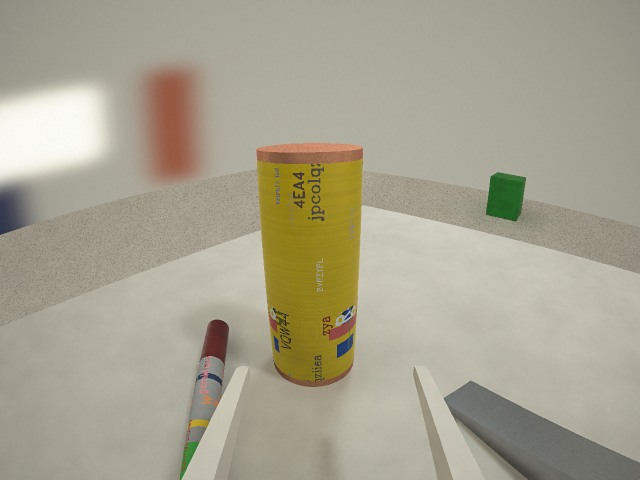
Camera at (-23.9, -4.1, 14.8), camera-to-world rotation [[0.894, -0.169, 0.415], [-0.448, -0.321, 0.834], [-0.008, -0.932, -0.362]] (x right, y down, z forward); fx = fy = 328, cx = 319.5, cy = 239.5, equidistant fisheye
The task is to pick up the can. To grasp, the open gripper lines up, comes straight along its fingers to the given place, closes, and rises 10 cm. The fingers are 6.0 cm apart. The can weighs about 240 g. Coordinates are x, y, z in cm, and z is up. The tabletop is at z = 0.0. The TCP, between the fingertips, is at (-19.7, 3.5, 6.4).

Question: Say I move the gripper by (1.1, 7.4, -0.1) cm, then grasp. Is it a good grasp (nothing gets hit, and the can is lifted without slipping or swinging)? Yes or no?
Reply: No
